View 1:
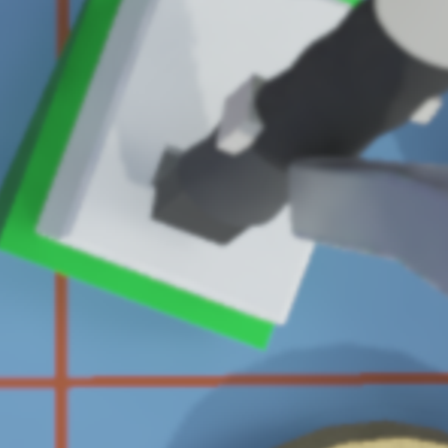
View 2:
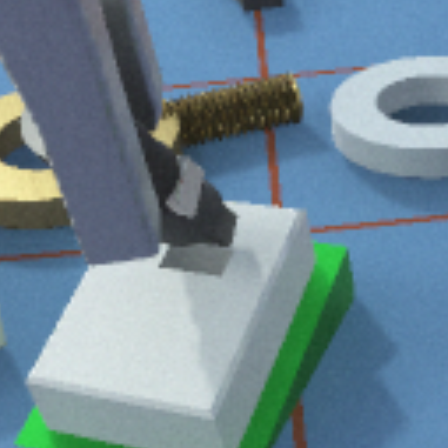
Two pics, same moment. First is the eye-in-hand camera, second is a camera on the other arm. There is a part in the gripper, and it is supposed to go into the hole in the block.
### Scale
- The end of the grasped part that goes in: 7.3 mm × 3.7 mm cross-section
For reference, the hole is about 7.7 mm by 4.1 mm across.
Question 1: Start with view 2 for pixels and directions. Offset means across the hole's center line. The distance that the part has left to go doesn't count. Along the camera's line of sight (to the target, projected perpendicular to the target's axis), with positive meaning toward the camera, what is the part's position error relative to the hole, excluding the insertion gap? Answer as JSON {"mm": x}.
{"mm": -3.1}
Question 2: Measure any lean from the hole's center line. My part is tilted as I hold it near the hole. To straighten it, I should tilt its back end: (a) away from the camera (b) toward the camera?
a
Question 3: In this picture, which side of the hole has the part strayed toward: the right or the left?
It has strayed toward the right.
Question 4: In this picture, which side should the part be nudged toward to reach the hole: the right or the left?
It should be nudged toward the left.
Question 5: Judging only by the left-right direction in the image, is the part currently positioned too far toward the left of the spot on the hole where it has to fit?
No
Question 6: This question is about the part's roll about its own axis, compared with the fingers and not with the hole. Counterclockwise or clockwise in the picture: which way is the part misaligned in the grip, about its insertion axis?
clockwise
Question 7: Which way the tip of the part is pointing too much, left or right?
It points too much to the right.
